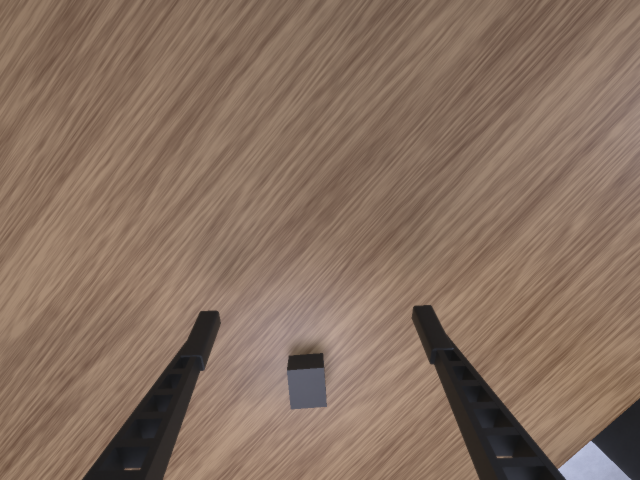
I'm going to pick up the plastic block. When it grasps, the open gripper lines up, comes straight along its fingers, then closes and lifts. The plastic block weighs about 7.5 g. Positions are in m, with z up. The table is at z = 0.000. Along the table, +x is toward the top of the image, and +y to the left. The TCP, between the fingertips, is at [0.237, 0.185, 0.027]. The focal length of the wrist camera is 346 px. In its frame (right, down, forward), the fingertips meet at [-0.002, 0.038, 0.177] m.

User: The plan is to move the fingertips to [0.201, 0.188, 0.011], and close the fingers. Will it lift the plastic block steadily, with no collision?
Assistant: Yes

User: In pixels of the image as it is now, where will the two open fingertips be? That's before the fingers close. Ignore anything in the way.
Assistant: [225, 364] and [395, 360]
